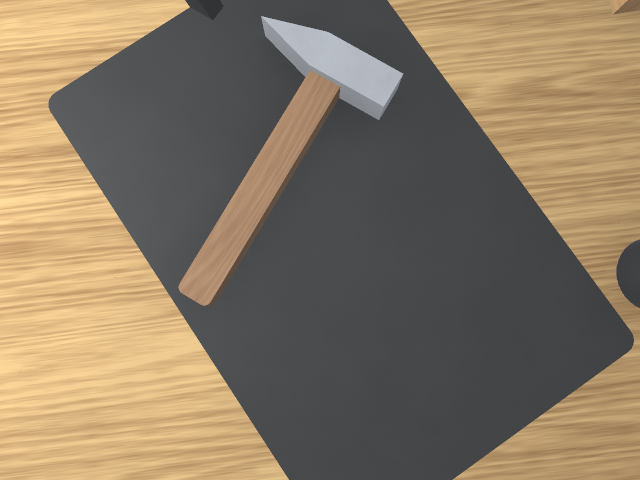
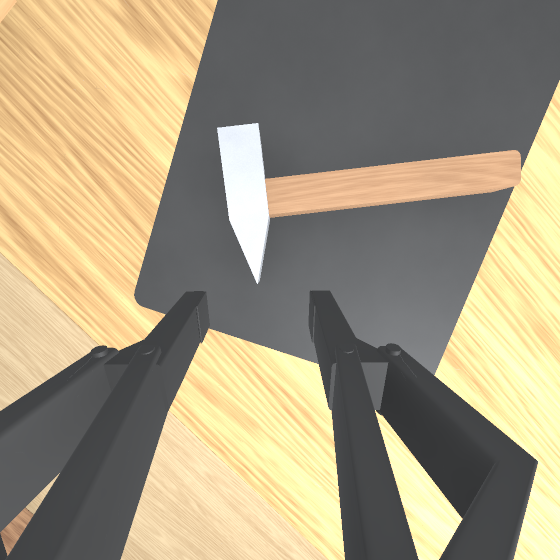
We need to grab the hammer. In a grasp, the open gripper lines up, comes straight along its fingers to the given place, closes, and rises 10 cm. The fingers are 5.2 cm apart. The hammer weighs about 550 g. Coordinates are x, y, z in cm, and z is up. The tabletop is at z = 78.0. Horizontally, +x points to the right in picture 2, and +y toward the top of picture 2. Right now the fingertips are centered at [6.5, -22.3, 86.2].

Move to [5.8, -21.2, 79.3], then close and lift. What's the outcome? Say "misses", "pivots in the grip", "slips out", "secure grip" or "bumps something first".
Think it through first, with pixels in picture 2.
Open fingertips: [220, 275] and [289, 275]
Their height above the table: 1.3 cm
Way in: clear.
The fingers overlap it by 1.4 cm from their tips.
Width at the pads: 0.7 cm
Once gripped, the pads press on it about 15° from head-on.
Weight: about 550 g
Center of mass: [262, 194]
That's more twist than the pads can resist.
Answer: pivots in the grip
